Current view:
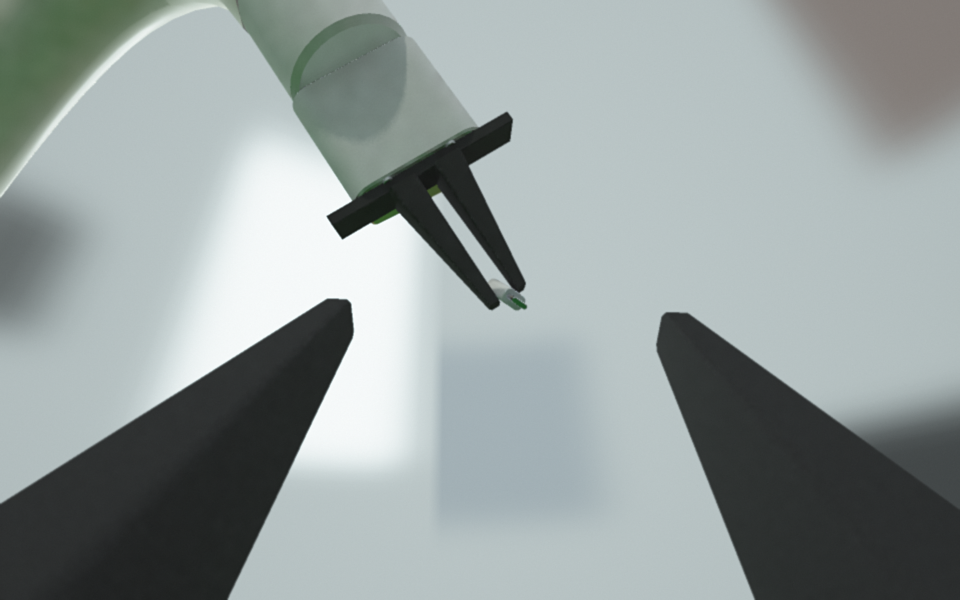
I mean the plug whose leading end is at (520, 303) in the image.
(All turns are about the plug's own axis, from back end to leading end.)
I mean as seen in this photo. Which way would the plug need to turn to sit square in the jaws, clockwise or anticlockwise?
Clockwise
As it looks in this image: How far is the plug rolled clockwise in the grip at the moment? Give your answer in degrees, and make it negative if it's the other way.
-24.3
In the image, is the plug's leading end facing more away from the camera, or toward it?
Toward
